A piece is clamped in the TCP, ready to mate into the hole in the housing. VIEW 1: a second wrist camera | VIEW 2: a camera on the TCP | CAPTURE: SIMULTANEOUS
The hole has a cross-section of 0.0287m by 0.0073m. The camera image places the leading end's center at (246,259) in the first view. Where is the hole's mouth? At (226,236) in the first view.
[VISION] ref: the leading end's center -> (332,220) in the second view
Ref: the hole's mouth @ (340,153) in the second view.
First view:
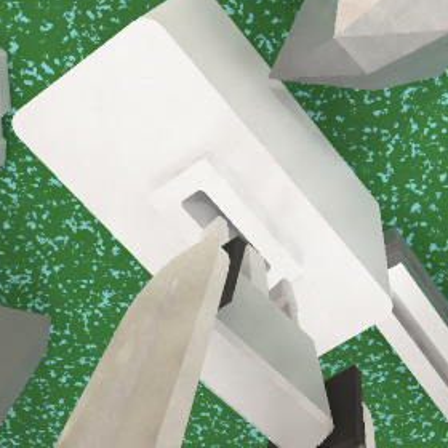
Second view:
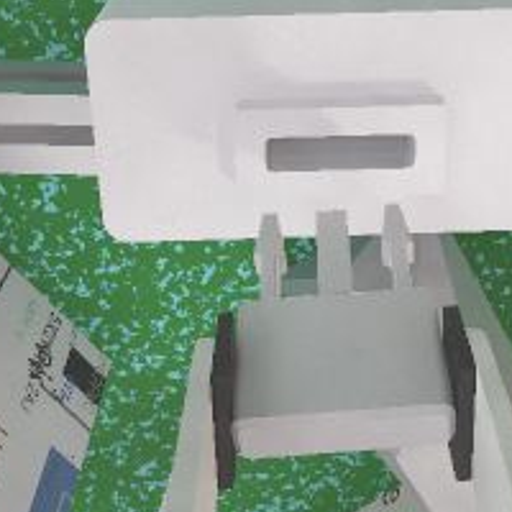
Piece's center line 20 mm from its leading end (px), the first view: (250,312)
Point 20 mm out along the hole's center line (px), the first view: (208,292)
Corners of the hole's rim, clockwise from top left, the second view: (264,138), (415,133), (415,167), (265,172)
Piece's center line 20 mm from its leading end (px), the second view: (337,313)
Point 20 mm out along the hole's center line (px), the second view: (346,209)
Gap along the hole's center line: 1.2 cm
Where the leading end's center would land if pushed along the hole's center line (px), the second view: (329,186)
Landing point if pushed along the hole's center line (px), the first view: (254,228)
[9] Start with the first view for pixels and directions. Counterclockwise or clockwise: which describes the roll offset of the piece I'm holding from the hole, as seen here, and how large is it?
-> Counterclockwise, 4°.
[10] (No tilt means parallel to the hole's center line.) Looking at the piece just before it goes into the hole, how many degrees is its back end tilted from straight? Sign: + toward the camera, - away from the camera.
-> +11°
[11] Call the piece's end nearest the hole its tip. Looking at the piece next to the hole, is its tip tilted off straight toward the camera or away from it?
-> Its tip is tilted off away from the camera.
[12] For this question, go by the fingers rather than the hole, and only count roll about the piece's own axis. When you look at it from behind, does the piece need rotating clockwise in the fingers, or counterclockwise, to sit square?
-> clockwise
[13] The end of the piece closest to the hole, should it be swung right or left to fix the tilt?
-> It should be swung right.
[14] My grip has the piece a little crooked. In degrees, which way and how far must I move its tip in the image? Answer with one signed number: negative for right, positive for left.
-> -8°
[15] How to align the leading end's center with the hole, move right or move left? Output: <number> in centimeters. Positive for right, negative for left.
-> -0.6
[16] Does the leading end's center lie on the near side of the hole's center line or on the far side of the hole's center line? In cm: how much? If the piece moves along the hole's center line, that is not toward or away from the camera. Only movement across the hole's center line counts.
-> Near side, 0.4 cm
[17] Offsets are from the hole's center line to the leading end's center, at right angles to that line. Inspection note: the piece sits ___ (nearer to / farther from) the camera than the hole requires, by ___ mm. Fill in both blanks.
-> Nearer to, 4 mm
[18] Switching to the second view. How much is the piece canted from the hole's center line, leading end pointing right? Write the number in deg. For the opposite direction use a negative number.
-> 1
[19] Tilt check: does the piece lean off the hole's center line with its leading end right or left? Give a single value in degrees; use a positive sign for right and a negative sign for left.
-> 1
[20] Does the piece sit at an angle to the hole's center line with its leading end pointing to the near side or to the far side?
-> Near side
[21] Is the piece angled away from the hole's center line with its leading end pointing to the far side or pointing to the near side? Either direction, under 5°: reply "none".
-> Near side
